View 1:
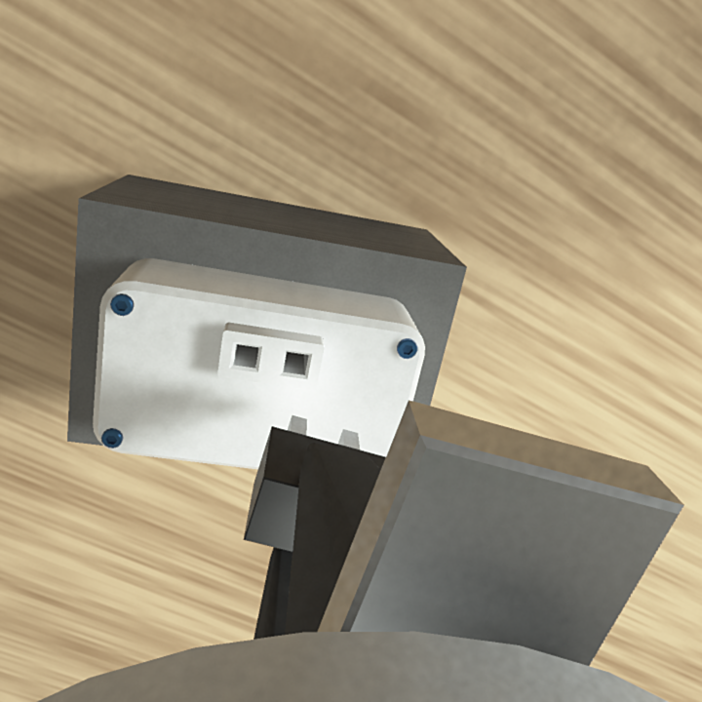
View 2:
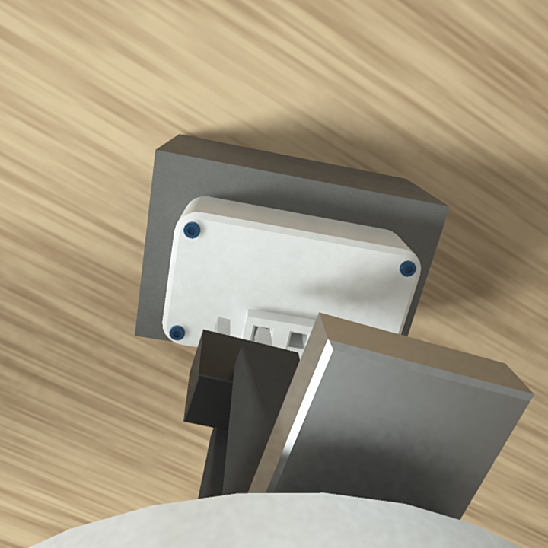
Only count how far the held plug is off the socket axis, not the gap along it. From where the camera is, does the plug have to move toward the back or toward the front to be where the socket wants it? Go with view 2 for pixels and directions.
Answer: back

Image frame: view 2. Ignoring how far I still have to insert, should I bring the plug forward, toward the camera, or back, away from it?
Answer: I should bring it back.

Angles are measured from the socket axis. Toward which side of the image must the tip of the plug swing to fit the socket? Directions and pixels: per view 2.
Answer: Right

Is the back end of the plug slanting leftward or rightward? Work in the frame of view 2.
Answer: It slants rightward.

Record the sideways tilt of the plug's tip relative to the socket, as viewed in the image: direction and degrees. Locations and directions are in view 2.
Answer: Left, 3°

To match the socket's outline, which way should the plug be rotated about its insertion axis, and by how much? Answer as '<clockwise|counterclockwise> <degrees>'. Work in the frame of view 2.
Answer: counterclockwise 7

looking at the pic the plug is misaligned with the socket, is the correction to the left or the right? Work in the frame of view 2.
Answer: to the right

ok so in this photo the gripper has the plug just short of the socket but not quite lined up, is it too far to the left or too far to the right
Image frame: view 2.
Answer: too far to the left
